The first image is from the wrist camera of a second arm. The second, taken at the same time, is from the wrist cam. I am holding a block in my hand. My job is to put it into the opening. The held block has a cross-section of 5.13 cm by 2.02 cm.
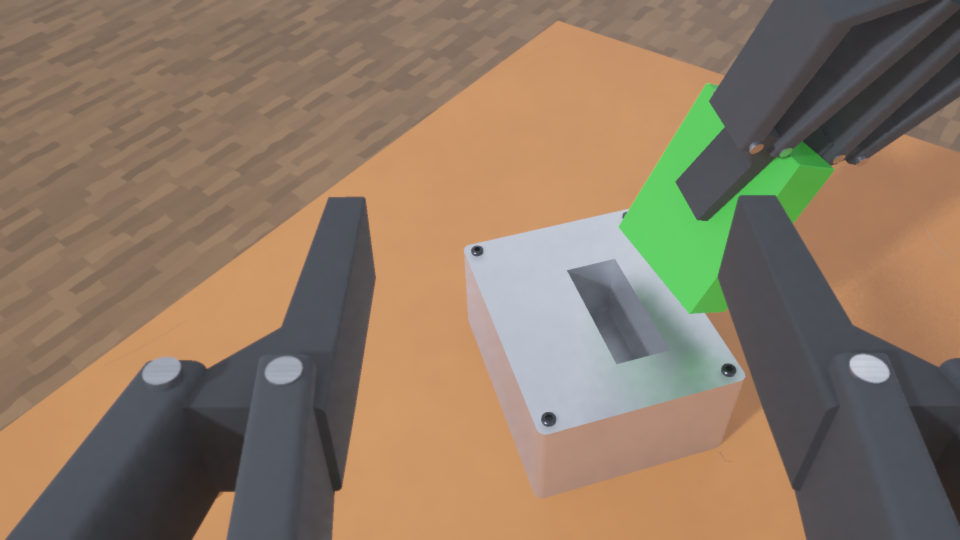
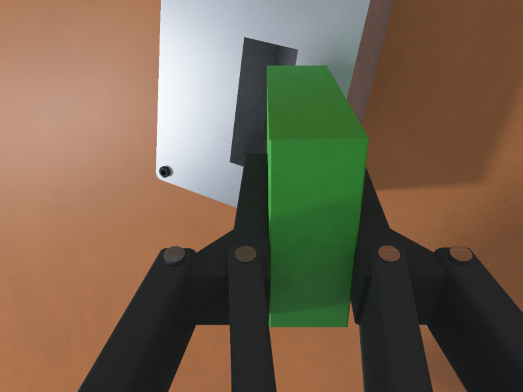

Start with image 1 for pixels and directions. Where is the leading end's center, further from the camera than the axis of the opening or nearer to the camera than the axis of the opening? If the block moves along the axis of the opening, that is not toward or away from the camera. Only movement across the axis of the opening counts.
Further
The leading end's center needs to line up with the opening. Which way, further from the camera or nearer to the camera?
Nearer
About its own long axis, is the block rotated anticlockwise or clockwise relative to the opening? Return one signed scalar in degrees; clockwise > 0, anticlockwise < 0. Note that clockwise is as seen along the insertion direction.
-9
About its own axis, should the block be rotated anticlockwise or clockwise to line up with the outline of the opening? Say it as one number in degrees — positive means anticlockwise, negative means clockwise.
-9
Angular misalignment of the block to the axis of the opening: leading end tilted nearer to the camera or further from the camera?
Nearer
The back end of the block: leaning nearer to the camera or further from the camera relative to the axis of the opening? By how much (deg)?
Further, 15°
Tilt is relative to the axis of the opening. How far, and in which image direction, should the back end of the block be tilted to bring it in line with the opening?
20° to the left
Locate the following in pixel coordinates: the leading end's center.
[669, 268]
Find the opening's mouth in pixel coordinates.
[615, 308]
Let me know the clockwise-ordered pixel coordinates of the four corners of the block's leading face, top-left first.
[619, 228], [651, 229], [722, 311], [689, 313]
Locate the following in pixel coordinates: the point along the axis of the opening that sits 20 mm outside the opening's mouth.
[620, 274]
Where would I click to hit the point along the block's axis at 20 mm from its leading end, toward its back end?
[695, 230]
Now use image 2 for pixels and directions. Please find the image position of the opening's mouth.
[260, 110]
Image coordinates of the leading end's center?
[294, 137]
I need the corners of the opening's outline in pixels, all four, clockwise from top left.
[244, 37], [298, 49], [275, 177], [229, 162]
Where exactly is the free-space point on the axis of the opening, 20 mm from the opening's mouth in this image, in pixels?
[238, 123]
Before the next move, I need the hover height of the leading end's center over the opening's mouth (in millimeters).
16.6 mm
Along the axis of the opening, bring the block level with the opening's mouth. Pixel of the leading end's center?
[309, 125]
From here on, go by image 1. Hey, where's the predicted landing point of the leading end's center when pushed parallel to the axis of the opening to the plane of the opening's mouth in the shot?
[663, 296]
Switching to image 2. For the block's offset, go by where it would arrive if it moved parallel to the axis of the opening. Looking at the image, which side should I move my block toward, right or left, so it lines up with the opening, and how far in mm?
Left, 21.3 mm
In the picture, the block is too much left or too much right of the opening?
Too much right
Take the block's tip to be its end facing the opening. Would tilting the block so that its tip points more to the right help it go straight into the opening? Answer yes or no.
yes
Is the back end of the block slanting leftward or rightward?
It slants rightward.
